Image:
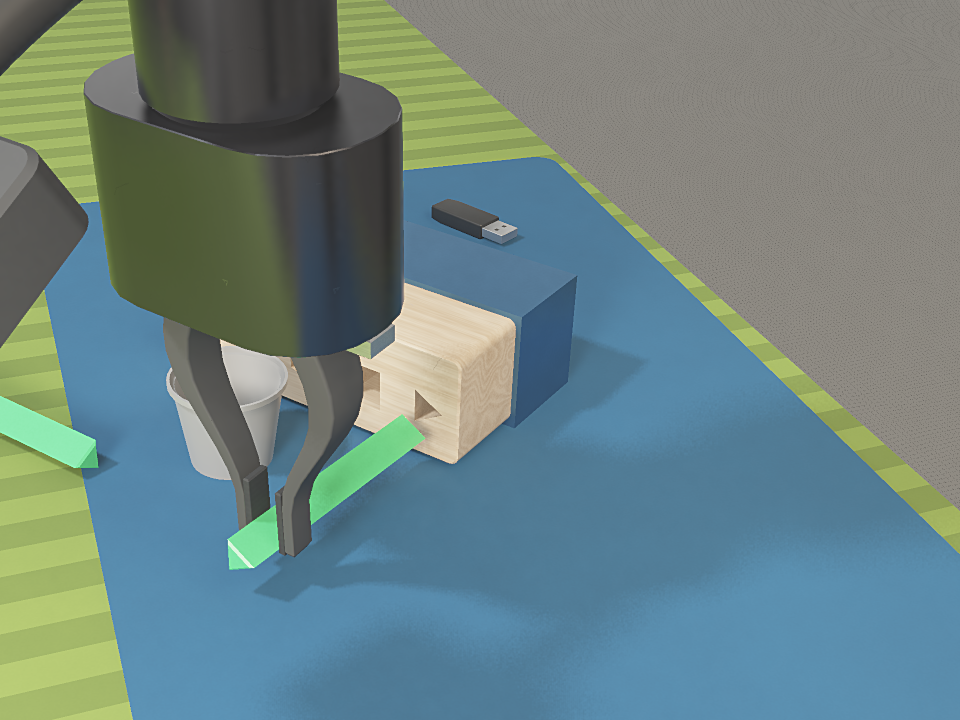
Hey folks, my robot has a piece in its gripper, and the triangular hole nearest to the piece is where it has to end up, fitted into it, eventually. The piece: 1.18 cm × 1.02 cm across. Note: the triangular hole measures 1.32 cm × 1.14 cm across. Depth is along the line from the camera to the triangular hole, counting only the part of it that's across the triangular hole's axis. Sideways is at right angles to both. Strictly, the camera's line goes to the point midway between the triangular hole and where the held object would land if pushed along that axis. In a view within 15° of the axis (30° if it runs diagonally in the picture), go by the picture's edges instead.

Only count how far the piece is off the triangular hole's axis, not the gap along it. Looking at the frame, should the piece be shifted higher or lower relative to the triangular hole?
Higher
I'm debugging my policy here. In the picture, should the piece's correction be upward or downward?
Upward
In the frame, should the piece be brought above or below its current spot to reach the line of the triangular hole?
Above
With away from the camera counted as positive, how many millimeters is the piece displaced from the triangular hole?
3.9 mm
